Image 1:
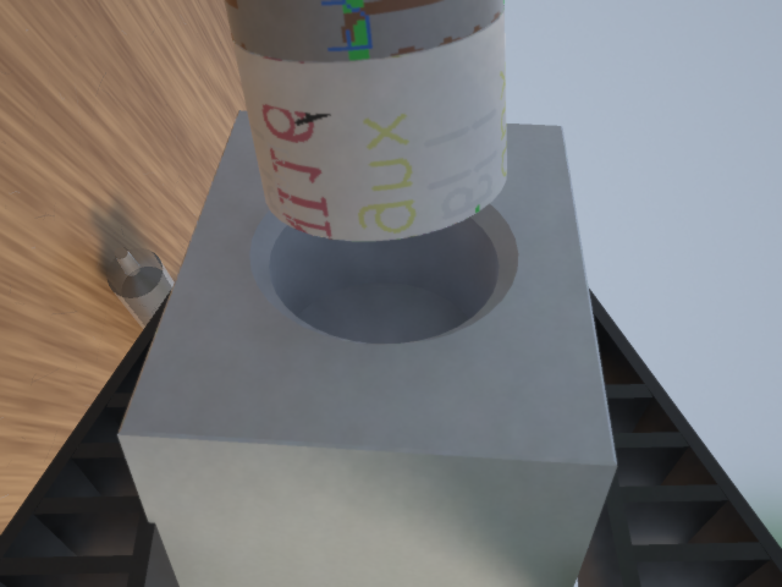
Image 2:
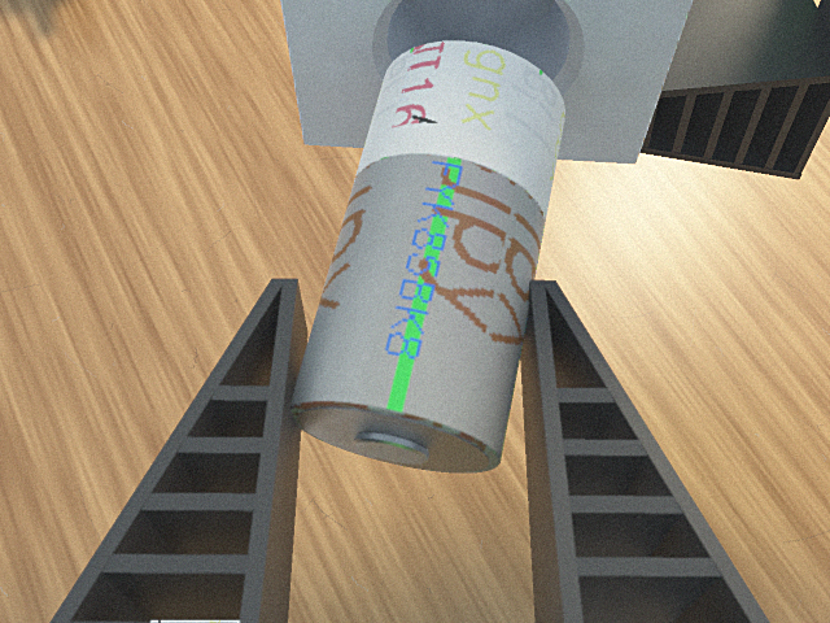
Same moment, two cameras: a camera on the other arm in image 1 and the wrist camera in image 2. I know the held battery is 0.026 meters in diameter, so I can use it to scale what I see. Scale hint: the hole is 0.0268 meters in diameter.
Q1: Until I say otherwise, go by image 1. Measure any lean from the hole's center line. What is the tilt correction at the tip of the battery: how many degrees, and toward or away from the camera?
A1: 8.9° away from the camera
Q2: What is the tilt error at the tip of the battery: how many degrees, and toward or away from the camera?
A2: 8.9° toward the camera
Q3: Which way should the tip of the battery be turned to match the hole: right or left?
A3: Left
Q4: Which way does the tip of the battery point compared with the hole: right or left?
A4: Right
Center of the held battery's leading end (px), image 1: x=385, y=180
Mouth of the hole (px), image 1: x=384, y=246
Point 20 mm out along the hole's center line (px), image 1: x=386, y=91
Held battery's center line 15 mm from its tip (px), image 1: x=370, y=42
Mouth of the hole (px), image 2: x=477, y=55
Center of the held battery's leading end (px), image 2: x=473, y=102
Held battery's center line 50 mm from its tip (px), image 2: x=392, y=442
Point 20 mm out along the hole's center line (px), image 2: x=471, y=162
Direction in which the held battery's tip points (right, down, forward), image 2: [0.22, -0.90, 0.37]
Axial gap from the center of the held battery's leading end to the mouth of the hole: 9.2 mm
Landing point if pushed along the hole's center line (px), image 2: x=475, y=55
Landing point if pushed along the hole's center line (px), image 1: x=384, y=245
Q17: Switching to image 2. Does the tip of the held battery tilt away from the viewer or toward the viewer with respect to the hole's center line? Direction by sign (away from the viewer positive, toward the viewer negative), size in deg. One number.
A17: -6.8
